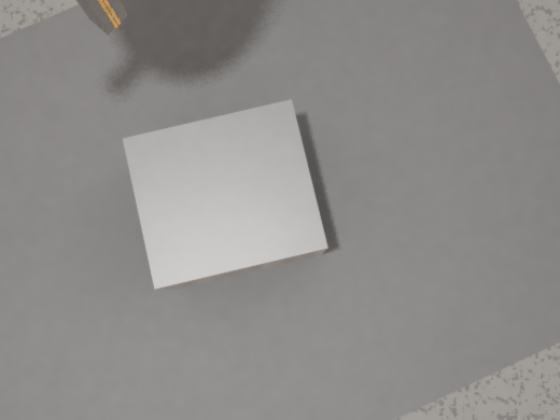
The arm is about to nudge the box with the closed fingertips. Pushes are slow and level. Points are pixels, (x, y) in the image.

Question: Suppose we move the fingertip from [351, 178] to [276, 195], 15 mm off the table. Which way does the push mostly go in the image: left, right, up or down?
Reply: left

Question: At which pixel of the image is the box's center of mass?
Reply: [229, 201]

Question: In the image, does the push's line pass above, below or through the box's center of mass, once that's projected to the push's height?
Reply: Through it

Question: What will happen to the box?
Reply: It slides along with almost no turn.
